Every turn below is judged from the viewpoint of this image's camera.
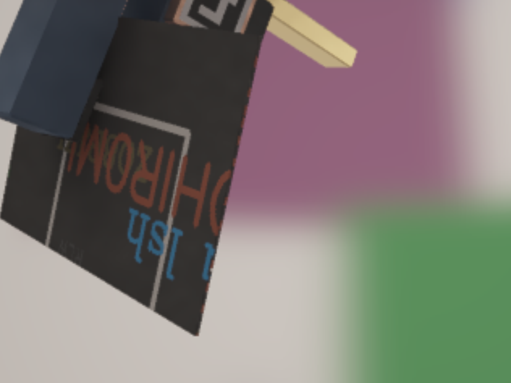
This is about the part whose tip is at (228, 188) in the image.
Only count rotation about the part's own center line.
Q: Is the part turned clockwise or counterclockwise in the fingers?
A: counterclockwise

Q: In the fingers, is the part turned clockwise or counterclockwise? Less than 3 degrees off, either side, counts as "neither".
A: counterclockwise
